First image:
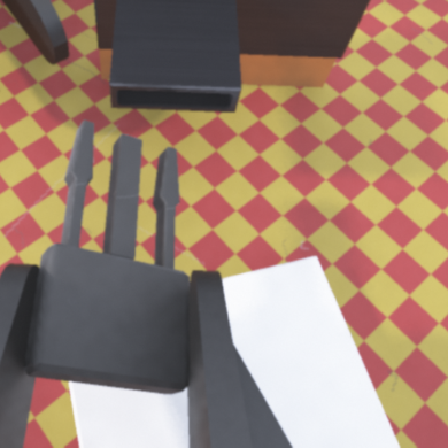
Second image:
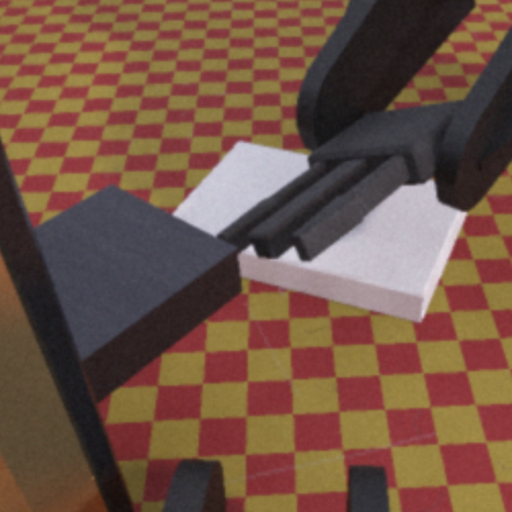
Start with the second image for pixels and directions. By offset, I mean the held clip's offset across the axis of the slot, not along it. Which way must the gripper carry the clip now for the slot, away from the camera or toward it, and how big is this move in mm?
Away from the camera, 4 mm.
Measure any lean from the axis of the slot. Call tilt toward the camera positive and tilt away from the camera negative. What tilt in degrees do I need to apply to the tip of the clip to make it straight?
+2°
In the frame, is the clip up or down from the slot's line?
It's down from the line in the frame.
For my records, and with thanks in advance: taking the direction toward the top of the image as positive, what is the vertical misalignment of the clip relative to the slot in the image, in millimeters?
-9 mm
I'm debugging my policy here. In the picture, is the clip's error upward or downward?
Downward
